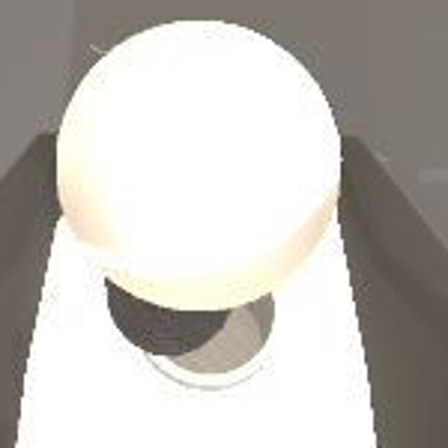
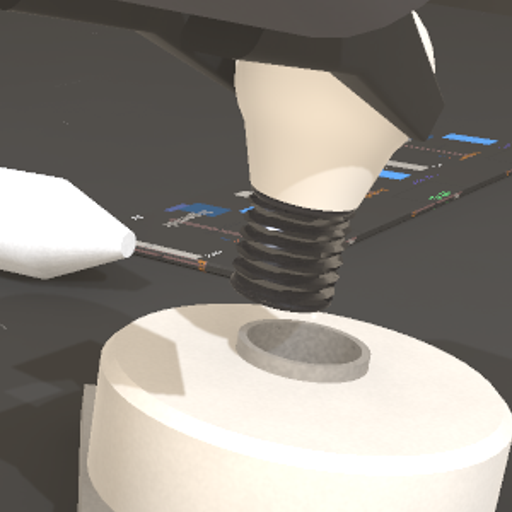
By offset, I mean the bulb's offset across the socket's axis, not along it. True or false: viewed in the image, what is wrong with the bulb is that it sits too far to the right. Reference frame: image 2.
False
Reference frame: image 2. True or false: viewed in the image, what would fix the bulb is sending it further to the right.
True
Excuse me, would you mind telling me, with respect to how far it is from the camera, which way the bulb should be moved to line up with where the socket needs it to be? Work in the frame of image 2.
Nearer the camera
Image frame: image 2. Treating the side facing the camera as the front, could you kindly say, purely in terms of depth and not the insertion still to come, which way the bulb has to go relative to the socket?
Toward the front
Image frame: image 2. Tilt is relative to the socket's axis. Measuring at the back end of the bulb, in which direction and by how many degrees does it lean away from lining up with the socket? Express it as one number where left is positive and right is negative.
-4°
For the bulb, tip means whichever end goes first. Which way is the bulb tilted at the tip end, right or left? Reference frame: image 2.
Left
